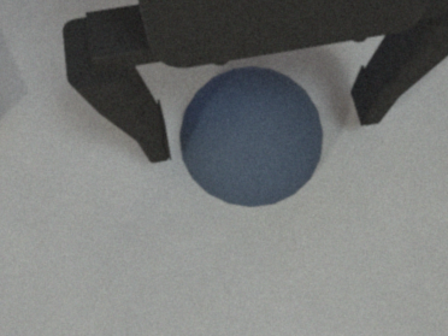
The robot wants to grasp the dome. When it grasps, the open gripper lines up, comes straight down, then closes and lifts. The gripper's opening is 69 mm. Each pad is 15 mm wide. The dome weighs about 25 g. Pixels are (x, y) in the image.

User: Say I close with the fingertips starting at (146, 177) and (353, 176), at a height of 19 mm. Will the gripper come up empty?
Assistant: Yes
